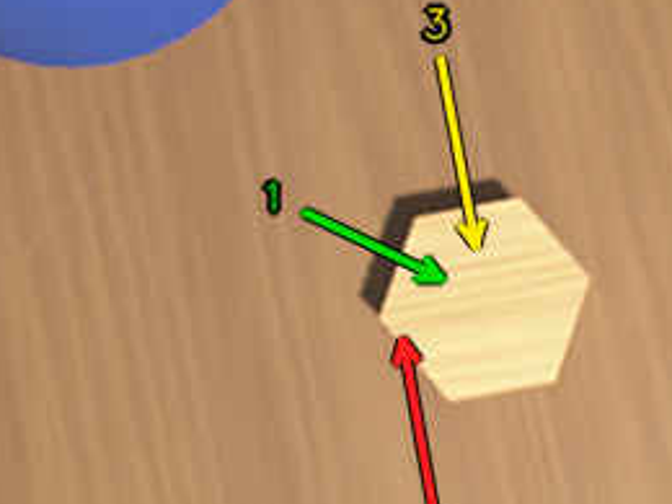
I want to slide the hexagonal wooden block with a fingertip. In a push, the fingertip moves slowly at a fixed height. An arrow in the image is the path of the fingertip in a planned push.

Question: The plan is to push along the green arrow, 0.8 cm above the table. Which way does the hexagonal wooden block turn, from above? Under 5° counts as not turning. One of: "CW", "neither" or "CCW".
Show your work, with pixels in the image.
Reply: The push goes from (305, 212) to (441, 278).
In the image, it goes mostly right.
The center of mass is at (485, 301).
The push's line passes through the center of mass.
Pushing right, through the center of mass, slides it with almost no turn.
Answer: neither
